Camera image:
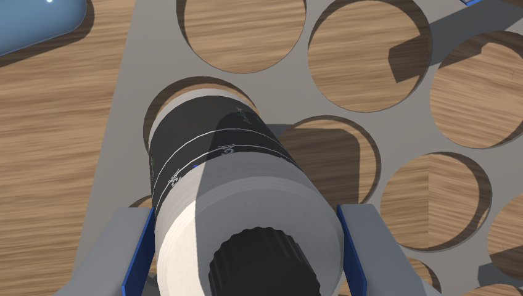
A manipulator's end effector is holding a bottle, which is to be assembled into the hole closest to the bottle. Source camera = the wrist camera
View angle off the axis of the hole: 20°
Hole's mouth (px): (203, 135)
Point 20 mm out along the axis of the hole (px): (199, 153)
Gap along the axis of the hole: 13.1 mm
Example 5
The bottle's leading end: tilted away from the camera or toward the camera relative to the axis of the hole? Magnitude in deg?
Away, 4°
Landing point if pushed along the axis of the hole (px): (209, 132)
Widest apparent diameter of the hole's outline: 121 px
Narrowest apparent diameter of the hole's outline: 113 px
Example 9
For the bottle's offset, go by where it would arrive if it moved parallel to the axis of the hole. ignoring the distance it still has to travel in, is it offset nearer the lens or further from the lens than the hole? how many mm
nearer the lens, 1.8 mm
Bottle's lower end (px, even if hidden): (207, 143)
